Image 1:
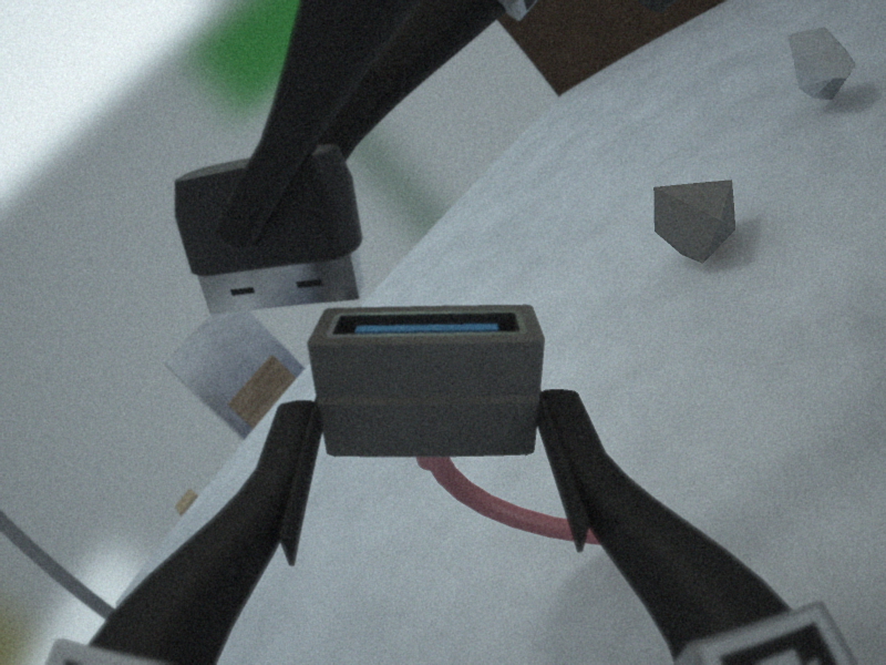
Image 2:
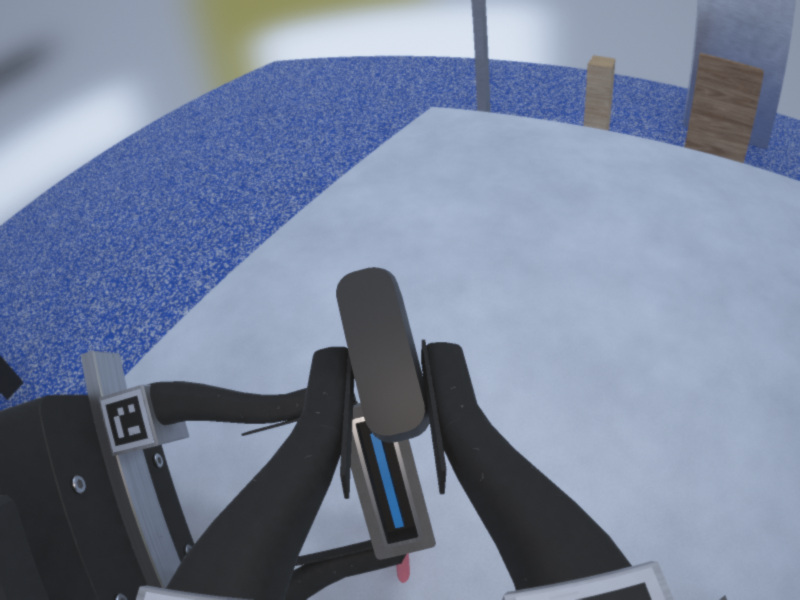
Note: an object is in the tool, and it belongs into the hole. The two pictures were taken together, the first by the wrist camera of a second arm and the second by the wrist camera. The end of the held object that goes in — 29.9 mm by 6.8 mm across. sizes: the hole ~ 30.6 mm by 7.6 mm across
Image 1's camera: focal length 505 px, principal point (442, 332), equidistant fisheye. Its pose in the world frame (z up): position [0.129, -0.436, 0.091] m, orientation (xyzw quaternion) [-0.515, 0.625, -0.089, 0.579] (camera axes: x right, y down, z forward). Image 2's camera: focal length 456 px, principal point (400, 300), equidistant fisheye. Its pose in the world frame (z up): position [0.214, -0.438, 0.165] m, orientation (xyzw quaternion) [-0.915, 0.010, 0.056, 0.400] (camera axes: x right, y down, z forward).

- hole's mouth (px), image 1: (426, 323)
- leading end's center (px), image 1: (285, 299)
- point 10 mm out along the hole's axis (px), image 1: (423, 266)
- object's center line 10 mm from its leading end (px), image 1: (273, 250)
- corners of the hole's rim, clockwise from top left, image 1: (340, 315), (514, 312), (520, 332), (331, 334)
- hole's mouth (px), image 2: (387, 482)
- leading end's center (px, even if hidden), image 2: (394, 362)
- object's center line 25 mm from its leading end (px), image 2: (380, 350)
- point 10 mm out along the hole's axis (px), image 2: (386, 492)
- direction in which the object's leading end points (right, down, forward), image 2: [0.08, 0.22, 0.97]
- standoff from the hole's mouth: 1.5 mm
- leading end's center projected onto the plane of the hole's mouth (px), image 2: (394, 363)
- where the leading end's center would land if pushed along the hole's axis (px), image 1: (286, 306)

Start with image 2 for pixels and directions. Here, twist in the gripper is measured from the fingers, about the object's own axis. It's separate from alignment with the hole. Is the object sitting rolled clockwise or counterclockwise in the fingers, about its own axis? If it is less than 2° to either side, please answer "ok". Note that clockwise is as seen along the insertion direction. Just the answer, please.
counterclockwise

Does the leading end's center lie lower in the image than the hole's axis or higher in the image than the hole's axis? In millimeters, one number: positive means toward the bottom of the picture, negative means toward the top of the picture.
-28.0

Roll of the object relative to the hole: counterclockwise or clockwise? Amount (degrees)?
0.0°

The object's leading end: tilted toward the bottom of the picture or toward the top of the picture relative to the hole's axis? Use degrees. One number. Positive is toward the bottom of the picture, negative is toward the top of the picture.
3.1

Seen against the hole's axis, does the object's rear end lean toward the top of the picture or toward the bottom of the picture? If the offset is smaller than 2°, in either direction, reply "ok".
up

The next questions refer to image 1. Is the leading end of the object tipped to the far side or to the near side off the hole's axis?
far side

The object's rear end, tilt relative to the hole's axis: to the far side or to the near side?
near side

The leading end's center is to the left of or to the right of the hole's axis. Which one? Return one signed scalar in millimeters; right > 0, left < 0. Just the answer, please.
-24.3

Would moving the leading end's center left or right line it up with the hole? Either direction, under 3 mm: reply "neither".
right
